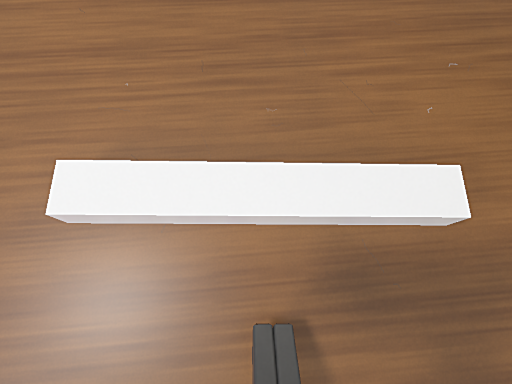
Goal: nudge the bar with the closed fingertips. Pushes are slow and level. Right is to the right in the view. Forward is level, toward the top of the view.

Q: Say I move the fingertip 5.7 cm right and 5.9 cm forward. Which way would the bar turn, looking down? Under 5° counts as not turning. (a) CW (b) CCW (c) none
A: b

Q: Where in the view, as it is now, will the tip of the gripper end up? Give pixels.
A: [402, 183]
